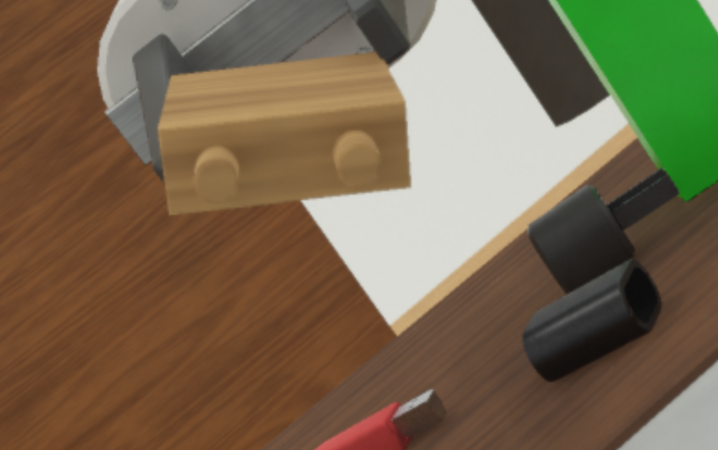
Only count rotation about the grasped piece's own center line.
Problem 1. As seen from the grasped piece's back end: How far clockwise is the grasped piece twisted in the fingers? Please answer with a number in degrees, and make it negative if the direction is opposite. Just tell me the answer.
-30

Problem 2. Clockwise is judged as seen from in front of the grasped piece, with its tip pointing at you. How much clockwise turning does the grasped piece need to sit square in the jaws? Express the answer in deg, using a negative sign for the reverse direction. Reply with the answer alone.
-30
